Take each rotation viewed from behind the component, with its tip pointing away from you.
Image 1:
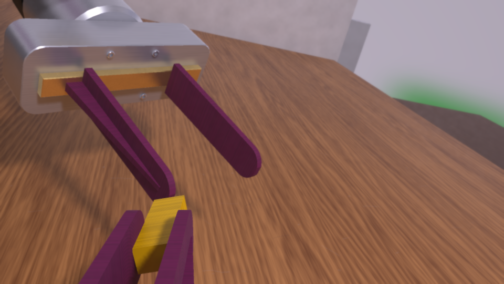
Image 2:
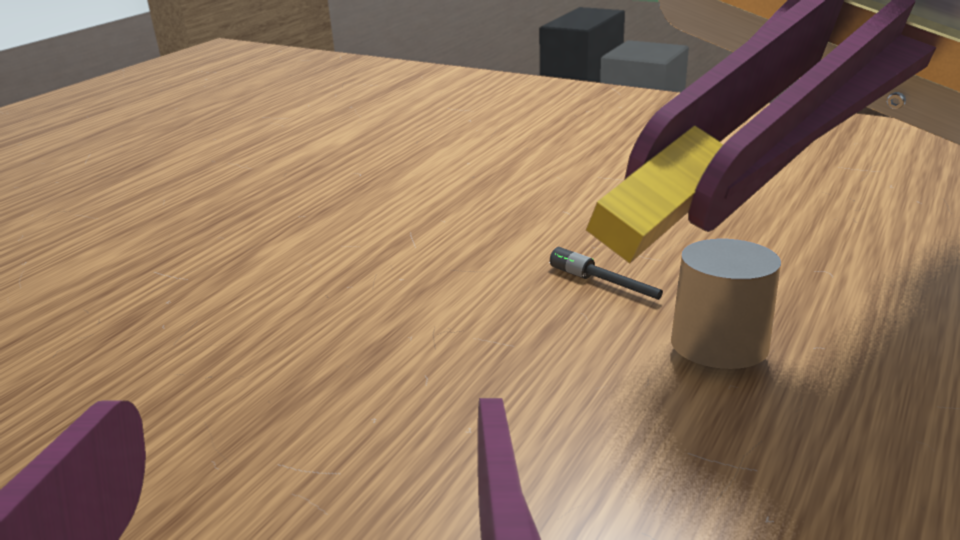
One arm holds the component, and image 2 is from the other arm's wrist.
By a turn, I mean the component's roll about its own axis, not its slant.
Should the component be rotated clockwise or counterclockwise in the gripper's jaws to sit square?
Clockwise
